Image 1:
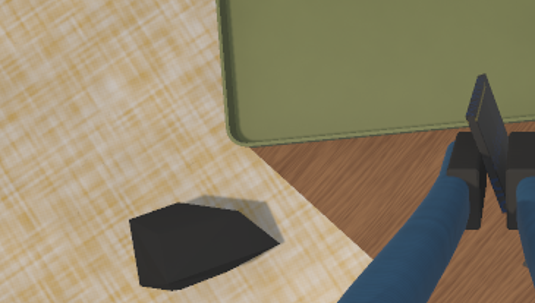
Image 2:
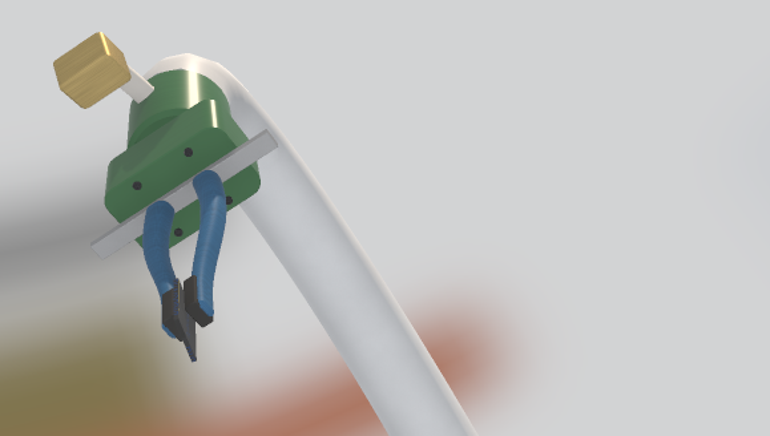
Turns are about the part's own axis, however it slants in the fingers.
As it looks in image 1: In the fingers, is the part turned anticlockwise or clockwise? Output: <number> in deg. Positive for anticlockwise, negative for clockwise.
+18

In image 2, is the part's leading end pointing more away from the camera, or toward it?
Toward
